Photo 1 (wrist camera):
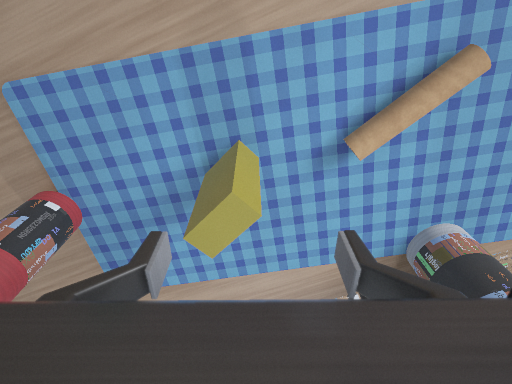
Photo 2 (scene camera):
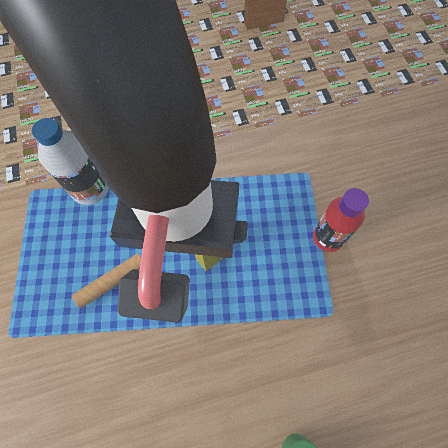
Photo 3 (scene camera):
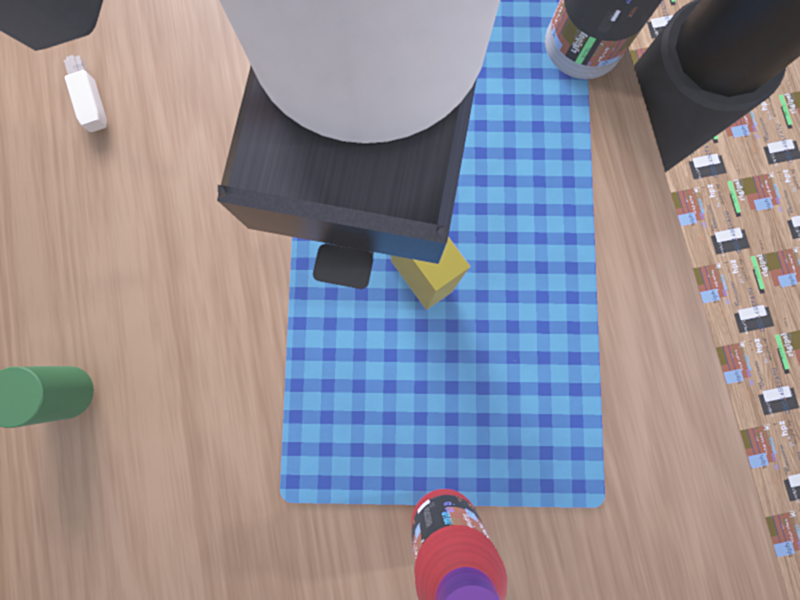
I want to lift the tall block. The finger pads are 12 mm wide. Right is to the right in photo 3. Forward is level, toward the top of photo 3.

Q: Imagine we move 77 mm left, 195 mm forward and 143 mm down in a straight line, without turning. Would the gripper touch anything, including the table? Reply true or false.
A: true
